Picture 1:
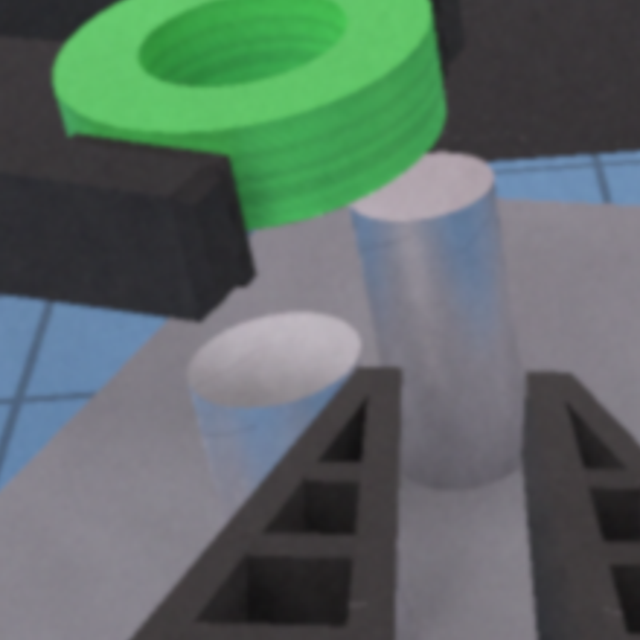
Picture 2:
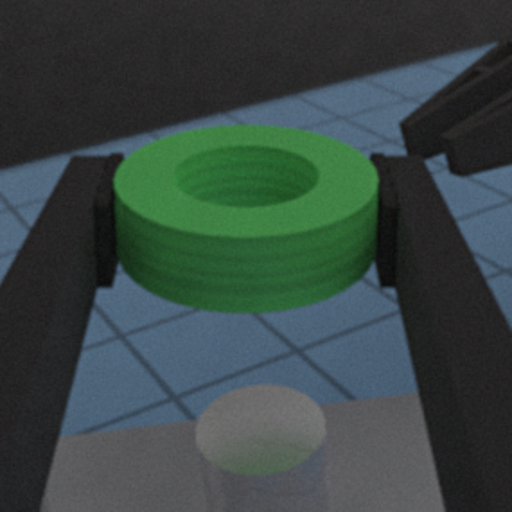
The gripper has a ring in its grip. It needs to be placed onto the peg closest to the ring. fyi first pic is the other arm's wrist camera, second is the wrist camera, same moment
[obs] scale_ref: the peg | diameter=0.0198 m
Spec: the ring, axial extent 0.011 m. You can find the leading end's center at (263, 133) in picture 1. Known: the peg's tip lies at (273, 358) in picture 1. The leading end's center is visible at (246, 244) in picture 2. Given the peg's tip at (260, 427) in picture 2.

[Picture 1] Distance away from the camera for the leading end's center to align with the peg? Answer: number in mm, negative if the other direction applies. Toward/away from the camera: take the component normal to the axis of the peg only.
+3.3
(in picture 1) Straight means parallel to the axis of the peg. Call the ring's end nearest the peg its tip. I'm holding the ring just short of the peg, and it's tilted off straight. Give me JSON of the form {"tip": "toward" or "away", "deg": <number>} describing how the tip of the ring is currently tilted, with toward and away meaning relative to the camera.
{"tip": "away", "deg": 5}
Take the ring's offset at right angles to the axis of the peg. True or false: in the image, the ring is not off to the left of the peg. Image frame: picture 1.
True
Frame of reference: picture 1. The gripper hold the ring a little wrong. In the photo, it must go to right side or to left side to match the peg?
Left side
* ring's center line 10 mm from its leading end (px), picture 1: (244, 47)
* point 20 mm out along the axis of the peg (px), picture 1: (238, 201)
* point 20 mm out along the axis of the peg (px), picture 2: (250, 314)
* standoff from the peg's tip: 28.4 mm
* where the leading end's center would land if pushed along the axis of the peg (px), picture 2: (260, 404)
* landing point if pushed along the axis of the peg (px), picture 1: (312, 364)
